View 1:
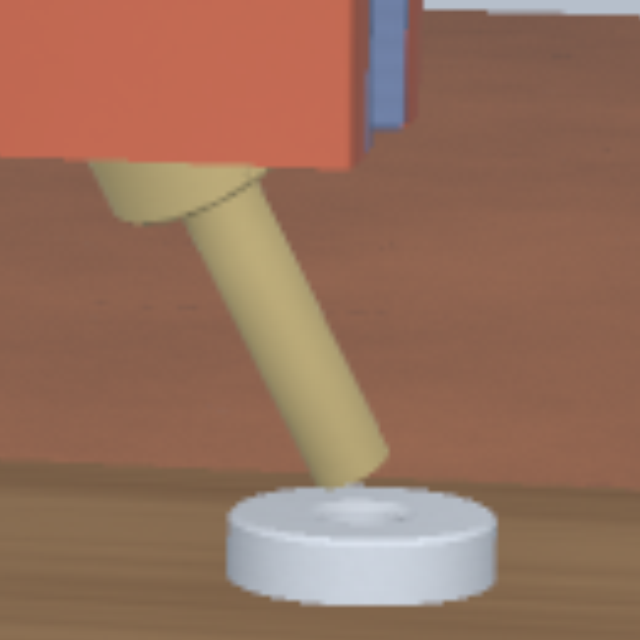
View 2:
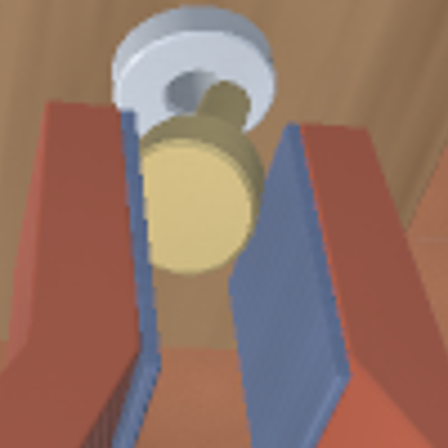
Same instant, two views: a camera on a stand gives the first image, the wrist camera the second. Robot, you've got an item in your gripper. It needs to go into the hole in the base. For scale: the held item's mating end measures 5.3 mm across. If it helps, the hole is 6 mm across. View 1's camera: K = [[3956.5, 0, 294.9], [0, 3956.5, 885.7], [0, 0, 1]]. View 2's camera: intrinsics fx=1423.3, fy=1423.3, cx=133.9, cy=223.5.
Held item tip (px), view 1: (351, 465)
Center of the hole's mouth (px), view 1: (362, 511)
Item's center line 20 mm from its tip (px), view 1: (222, 204)
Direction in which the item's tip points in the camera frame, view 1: [0.41, 0.77, 0.49]
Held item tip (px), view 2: (225, 105)
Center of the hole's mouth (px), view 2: (195, 95)
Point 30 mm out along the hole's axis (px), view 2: (227, 315)
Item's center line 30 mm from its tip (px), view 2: (184, 208)
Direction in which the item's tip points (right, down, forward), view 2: [0.18, -0.37, 0.91]
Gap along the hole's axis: 2 mm
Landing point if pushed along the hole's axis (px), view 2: (223, 89)
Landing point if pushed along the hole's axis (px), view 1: (350, 502)
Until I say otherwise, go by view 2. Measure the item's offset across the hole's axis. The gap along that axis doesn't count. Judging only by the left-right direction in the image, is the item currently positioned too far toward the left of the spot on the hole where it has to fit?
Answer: No
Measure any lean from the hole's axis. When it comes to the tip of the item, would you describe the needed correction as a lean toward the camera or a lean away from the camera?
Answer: Toward
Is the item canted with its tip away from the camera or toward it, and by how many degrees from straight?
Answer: Tip away from the camera, 28°
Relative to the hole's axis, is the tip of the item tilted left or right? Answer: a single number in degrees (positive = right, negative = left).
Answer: 10
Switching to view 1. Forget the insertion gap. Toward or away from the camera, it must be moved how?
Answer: Toward the camera
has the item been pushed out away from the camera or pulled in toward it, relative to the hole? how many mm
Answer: pushed out away from the camera, 3 mm
